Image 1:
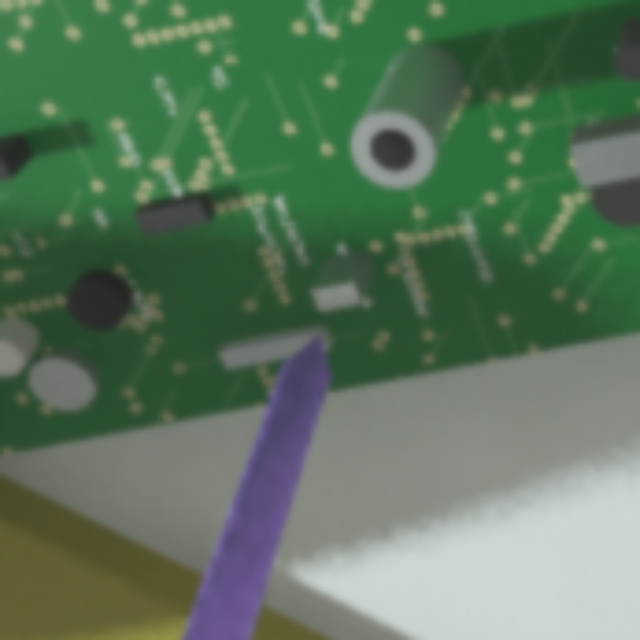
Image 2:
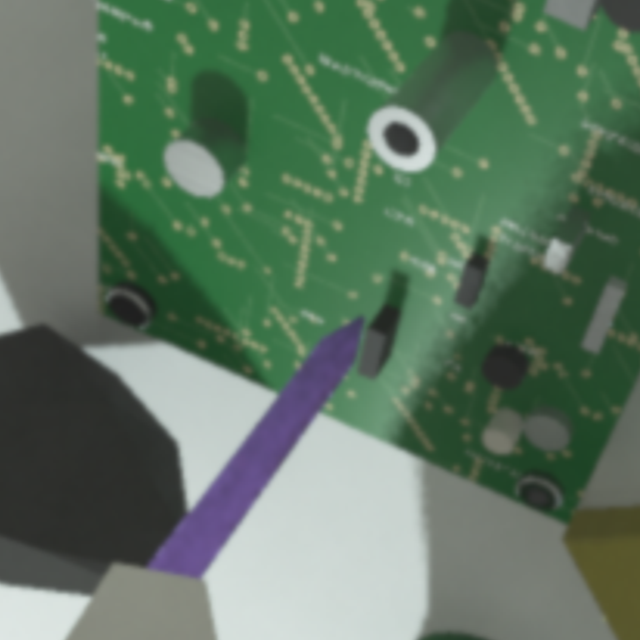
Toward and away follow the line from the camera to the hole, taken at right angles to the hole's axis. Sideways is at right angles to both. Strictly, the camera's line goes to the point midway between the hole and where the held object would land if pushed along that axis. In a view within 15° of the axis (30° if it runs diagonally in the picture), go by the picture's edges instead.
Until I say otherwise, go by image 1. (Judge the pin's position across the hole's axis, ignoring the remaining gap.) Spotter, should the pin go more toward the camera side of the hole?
Yes
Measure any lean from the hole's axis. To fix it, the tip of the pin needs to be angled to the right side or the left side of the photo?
It needs to be angled to the right side.
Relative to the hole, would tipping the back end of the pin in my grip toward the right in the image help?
No
